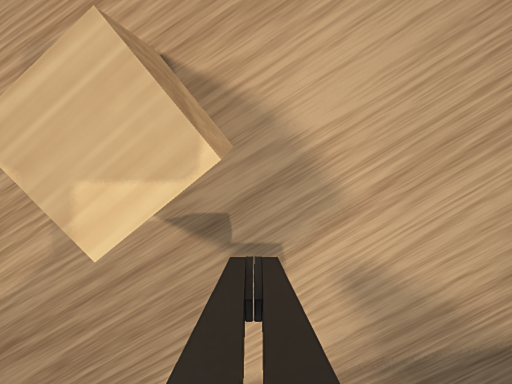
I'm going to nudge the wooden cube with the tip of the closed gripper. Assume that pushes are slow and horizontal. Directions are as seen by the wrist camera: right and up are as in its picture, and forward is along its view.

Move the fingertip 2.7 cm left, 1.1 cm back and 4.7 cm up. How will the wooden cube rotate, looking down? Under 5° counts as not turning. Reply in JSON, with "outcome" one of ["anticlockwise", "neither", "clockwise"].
{"outcome": "anticlockwise"}

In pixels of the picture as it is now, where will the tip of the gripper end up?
(163, 115)

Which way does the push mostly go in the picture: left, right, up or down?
up

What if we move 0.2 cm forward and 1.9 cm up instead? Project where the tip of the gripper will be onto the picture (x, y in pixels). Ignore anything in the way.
(253, 207)

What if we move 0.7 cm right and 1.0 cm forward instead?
(272, 259)

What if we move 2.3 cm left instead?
(185, 266)
